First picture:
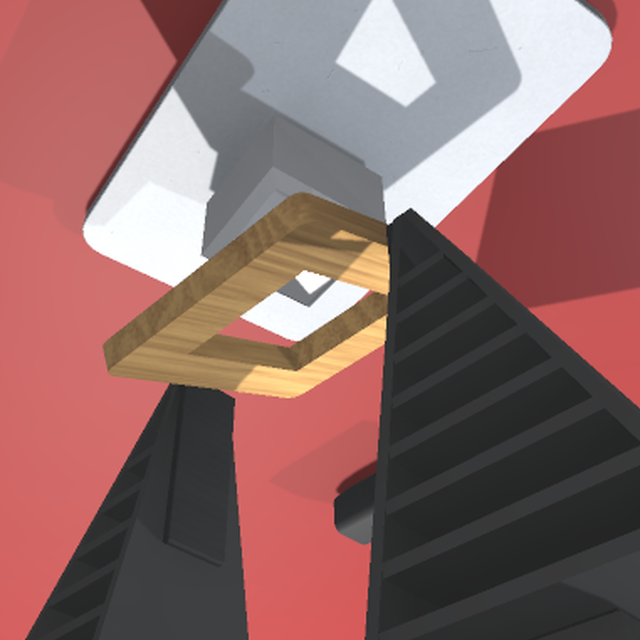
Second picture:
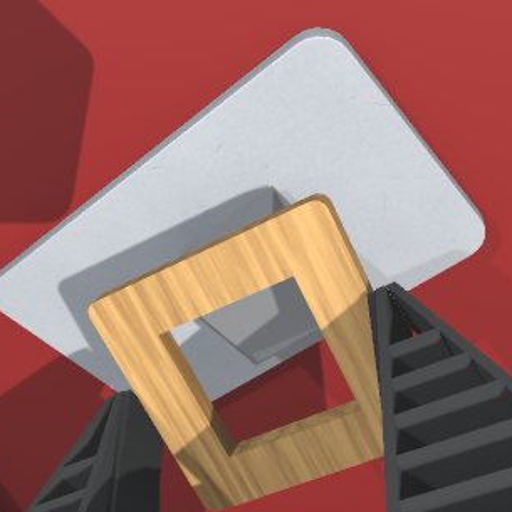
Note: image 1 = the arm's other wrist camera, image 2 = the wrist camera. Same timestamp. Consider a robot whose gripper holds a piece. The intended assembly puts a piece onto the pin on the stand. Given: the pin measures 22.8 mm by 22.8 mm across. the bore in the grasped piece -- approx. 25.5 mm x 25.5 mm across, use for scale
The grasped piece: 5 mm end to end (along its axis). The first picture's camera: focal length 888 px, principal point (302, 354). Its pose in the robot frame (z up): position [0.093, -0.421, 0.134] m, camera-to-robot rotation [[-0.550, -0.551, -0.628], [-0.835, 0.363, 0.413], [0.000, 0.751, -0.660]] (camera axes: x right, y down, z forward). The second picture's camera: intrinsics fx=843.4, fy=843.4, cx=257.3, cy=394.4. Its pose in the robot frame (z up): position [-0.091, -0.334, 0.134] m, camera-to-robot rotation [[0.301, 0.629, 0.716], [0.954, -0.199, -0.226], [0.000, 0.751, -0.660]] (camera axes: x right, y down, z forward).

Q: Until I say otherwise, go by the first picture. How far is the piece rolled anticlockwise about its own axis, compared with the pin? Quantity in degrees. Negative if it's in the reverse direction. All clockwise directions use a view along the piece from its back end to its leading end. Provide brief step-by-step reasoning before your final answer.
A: Across its leading end, its midline runs from (202, 363) to (398, 226)
Matched to the pin, that would run from (220, 364) to (380, 221)
So it's rolled about 10° clockwise
Final answer: -10

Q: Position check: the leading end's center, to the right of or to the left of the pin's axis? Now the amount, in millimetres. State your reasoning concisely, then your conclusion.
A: Leading end at (291, 300), pin at (292, 250)
Gap along the axis ≈ 11.9 mm
Pushed straight on, it lands at (292, 250)
Its miss has a component of 0.1 px to the right
Scale that way ≈ 5.92 px/mm
Offset = 0.1 / 5.92 = 0.0 mm
Final answer: 0.0 mm

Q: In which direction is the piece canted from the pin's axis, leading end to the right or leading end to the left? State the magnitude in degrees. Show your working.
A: Leading end at (291, 300)
10 mm back along its center line: (309, 356)
If it were straight, that would be at (291, 347)
The difference has a component of 18.1 px to the right
At about 6.49 px/mm, that's 18.1 / 6.49 = 2.8 mm
Its back end leans asin(2.8 / 10) = 16° that way, so its leading end points to the left
Final answer: Left, 16°

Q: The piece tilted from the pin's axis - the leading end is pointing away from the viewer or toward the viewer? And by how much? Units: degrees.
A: Toward, 18°

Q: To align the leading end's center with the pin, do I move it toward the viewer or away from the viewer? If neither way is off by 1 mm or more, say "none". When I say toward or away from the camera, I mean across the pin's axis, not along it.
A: none
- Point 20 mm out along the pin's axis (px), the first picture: (291, 338)
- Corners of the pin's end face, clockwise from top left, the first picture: (276, 188), (370, 239), (306, 304), (216, 261)
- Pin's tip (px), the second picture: (264, 312)
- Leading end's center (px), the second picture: (264, 360)
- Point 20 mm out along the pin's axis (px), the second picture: (264, 395)
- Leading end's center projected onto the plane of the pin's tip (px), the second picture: (264, 312)
